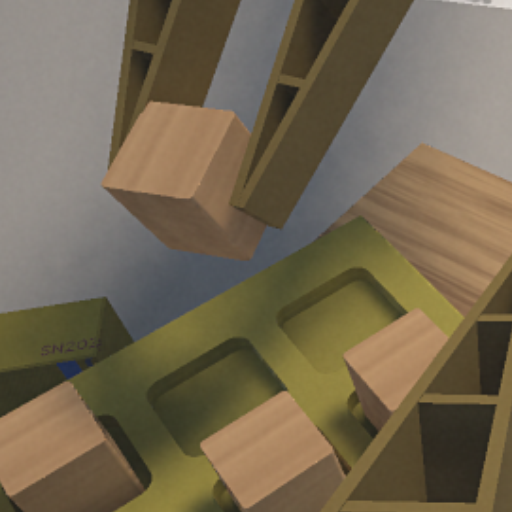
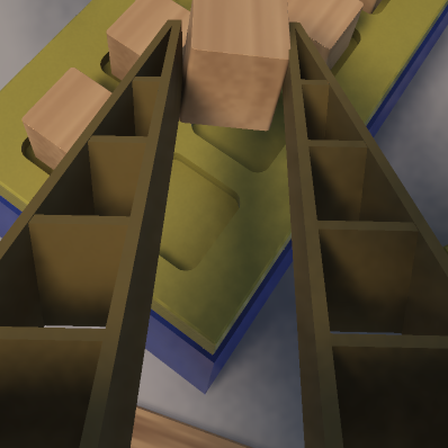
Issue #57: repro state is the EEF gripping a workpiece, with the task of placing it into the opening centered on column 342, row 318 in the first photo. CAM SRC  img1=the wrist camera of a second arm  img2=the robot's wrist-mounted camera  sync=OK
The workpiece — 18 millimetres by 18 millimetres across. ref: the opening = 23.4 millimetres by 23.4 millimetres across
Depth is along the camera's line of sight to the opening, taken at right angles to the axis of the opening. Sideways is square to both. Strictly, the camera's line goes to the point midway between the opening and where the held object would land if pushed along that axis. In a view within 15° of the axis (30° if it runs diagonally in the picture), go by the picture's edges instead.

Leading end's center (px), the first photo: (227, 213)
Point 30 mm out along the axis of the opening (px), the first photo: (308, 223)
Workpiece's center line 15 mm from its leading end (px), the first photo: (185, 167)
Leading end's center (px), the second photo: (225, 92)
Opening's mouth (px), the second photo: (179, 209)
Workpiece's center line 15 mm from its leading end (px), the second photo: (236, 40)
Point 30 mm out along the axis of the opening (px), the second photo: (180, 159)
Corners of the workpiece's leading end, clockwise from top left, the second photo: (183, 56), (267, 65), (270, 131), (178, 122)
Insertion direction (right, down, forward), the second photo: [-0.08, 0.52, 0.85]
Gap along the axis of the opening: 41.1 mm
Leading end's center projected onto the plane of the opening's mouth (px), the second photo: (214, 170)
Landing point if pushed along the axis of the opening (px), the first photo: (286, 346)
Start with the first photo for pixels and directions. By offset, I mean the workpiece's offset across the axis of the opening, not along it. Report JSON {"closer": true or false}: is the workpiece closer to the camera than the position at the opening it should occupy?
{"closer": true}
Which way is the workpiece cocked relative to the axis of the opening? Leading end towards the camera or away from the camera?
Away
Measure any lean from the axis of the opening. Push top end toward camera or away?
away
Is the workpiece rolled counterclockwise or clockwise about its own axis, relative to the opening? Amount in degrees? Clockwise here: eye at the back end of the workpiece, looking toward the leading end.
Counterclockwise, 33°
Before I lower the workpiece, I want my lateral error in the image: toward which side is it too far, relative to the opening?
The left.
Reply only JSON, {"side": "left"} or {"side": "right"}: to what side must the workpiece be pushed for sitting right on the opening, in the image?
{"side": "right"}
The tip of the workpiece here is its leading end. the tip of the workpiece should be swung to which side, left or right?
left
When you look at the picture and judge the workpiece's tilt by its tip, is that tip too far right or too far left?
The tip is too far right.
